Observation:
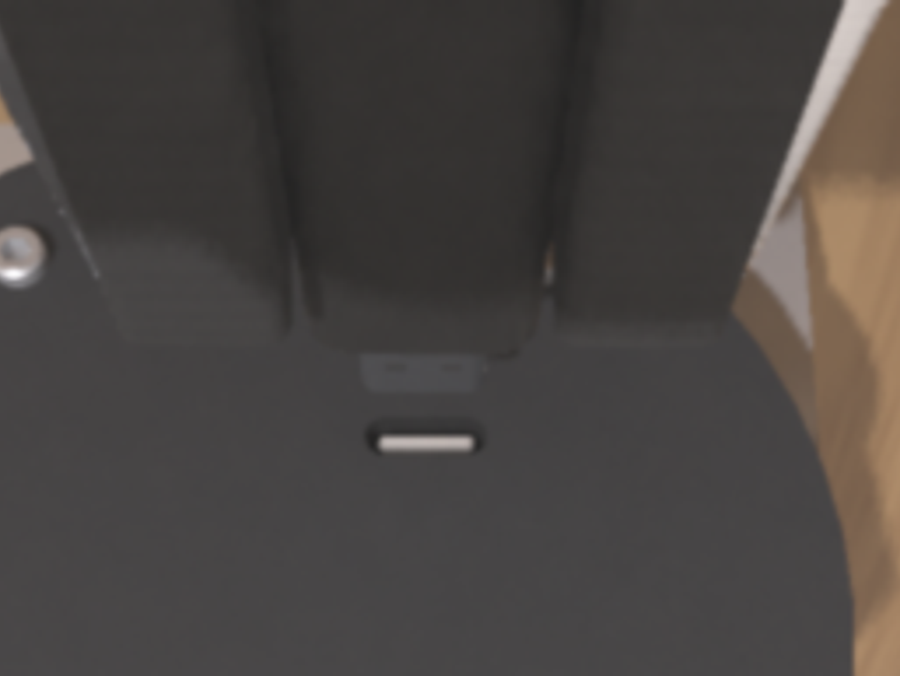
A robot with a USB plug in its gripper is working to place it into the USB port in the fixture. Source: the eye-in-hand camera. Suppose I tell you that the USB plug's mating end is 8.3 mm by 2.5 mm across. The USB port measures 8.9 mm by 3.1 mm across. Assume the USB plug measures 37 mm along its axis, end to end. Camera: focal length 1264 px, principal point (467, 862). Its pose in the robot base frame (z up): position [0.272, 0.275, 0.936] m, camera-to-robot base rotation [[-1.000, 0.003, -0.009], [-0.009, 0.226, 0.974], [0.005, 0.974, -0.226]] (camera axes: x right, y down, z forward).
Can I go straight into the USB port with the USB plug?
Yes. It's lined up and straight, so push it straight in.
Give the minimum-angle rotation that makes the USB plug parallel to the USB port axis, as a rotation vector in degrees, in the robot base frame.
[2, 0, 1]
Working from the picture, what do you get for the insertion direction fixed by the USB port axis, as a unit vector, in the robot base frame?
[0.00, 1.00, 0.00]
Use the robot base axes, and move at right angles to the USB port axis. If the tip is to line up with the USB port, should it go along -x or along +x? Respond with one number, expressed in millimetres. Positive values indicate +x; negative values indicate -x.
0.0
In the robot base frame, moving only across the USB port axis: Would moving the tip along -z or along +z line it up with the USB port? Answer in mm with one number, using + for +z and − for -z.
0.2
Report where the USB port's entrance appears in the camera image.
(426, 436)
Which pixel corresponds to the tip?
(423, 378)
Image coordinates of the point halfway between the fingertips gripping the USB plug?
(421, 206)
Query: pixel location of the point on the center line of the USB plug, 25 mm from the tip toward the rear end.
(420, 80)
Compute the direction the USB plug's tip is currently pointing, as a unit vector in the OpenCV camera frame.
[-0.03, 0.20, 0.98]
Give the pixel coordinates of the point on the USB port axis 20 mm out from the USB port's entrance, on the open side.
(417, 241)
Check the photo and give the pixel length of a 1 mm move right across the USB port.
13.8
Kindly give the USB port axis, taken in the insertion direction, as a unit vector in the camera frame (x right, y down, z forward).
[-0.01, 0.23, 0.97]
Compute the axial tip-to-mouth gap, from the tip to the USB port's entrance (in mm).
6.7 mm
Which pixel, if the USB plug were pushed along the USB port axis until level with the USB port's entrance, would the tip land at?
(426, 433)
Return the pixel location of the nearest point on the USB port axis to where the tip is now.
(423, 380)
